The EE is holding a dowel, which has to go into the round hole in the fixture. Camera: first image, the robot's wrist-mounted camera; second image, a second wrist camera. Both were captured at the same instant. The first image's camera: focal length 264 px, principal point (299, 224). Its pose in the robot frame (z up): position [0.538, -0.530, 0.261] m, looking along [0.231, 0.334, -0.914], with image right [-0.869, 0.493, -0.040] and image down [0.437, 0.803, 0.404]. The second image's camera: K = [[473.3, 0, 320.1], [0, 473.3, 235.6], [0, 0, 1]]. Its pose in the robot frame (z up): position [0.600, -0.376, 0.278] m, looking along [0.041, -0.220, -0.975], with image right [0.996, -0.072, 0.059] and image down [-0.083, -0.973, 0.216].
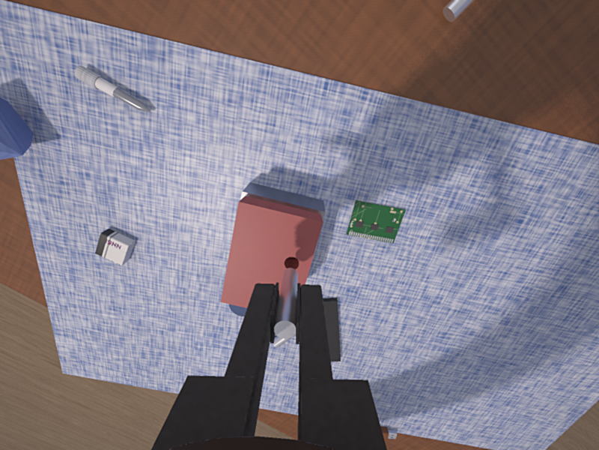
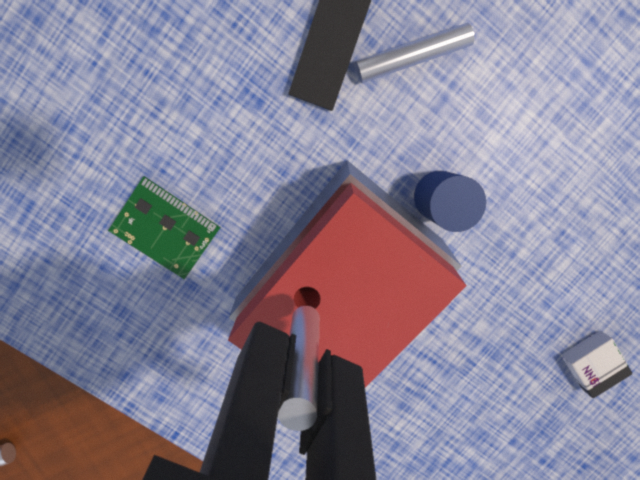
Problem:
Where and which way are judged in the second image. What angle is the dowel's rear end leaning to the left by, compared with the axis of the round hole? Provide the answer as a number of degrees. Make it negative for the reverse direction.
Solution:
-0.1
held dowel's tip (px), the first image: (290, 274)
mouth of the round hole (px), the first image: (291, 263)
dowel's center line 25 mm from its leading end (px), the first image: (288, 295)
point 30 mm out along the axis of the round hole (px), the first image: (289, 284)
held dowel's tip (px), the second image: (305, 318)
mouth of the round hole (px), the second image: (307, 299)
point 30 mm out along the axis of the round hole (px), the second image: (303, 335)
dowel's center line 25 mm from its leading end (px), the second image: (302, 353)
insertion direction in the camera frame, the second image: [0.01, -0.30, 0.95]
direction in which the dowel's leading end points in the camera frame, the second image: [0.01, -0.30, 0.95]
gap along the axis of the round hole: 17.4 mm
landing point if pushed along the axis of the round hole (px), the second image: (307, 298)
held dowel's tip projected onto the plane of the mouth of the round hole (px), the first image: (291, 263)
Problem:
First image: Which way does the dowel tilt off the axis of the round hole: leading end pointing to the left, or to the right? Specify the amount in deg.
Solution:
0.1° right
